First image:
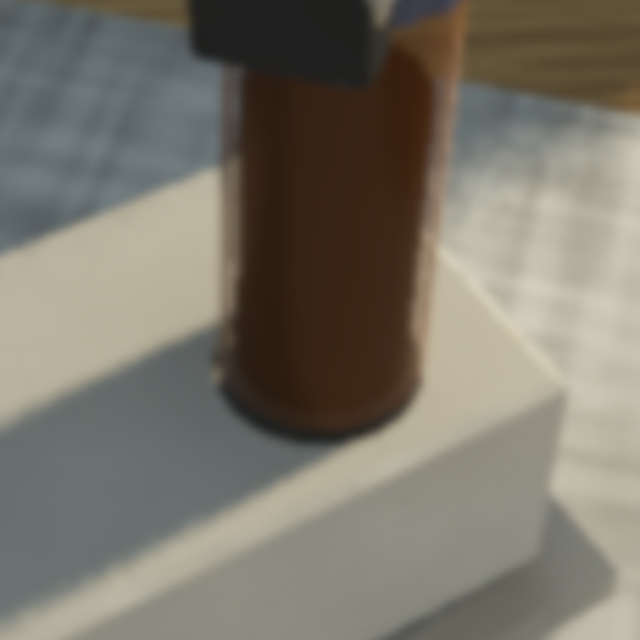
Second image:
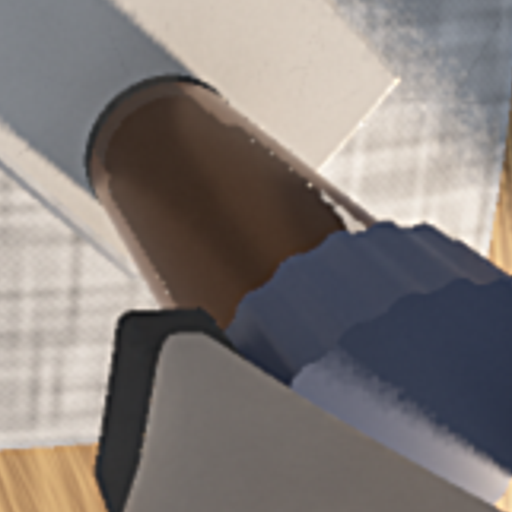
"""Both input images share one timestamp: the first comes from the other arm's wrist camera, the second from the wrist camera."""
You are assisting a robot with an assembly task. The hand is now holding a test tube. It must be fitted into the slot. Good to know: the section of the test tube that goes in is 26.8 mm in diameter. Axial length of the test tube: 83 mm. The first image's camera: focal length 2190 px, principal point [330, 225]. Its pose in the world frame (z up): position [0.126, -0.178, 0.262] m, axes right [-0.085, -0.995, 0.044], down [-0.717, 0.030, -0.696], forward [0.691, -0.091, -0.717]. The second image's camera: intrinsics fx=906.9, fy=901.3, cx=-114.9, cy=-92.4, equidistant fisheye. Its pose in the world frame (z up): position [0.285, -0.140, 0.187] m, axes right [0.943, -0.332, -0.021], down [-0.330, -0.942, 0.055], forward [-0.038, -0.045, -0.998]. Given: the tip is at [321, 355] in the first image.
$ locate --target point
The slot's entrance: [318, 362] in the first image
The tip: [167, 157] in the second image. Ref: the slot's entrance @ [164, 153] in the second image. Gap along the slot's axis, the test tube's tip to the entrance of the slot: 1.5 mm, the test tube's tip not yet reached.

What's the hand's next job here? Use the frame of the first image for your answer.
It's lined up and straight, so slide it straight in.
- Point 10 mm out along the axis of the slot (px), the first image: [321, 311]
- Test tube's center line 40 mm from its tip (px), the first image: [335, 130]
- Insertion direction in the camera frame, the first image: [-0.04, 0.70, 0.72]
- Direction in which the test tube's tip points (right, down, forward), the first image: [-0.04, 0.70, 0.72]
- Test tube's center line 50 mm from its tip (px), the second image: [280, 289]
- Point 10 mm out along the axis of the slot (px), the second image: [181, 172]
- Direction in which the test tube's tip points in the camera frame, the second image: [0.02, -0.05, 1.00]
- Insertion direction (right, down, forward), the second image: [0.02, -0.05, 1.00]
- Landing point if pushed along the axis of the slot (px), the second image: [165, 155]
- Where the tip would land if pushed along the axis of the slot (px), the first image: [321, 362]
